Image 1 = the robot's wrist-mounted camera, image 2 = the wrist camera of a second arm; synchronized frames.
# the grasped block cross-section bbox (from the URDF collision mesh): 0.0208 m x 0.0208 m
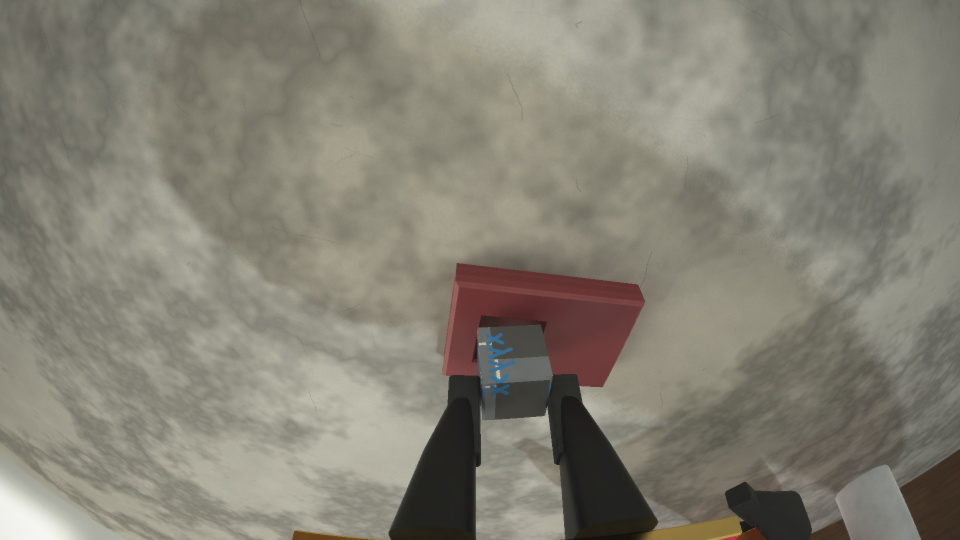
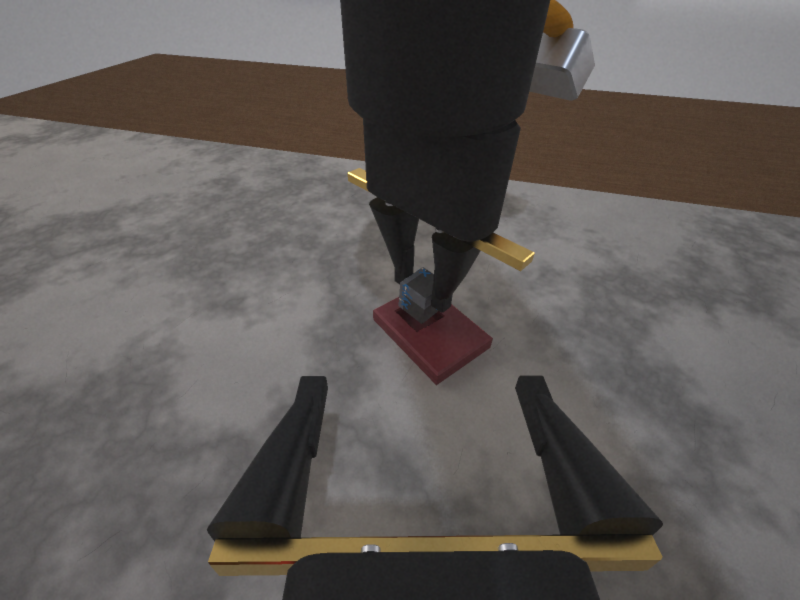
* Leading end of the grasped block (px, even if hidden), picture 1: (507, 346)
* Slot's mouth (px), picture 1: (509, 343)
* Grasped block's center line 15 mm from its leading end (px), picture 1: (512, 380)
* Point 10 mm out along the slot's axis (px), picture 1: (511, 364)
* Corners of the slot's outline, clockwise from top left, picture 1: (483, 317), (547, 323), (533, 366), (474, 360)
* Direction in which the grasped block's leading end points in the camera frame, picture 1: [-0.08, -0.62, 0.78]
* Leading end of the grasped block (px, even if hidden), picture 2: (420, 307)
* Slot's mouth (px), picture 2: (419, 313)
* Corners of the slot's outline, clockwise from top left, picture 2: (396, 311), (421, 297), (443, 315), (417, 331)
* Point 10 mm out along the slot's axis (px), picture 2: (420, 302)
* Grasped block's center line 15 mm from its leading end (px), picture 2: (423, 291)
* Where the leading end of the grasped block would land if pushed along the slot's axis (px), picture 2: (420, 311)
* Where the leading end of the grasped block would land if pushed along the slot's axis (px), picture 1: (507, 339)
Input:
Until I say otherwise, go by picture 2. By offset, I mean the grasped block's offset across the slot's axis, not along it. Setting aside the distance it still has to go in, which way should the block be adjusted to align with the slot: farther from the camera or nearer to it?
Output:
Nearer
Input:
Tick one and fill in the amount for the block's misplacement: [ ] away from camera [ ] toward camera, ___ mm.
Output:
Away from camera, 2 mm
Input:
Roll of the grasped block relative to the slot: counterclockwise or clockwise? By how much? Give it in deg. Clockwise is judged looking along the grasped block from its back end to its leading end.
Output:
8.1° counterclockwise
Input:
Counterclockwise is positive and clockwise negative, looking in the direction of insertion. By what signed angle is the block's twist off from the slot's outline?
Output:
+8.1°
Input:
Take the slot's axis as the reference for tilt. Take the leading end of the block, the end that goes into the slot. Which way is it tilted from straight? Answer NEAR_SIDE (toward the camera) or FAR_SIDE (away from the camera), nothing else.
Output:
FAR_SIDE
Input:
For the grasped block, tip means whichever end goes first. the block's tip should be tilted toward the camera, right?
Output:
yes
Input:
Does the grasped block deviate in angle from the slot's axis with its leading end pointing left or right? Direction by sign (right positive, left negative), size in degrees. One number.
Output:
-2.6
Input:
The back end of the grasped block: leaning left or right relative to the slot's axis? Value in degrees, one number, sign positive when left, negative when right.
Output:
-2.6
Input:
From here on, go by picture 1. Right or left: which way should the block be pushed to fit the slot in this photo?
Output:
It should be pushed to the right.
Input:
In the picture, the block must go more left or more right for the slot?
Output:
More right
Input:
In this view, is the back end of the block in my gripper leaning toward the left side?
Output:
No
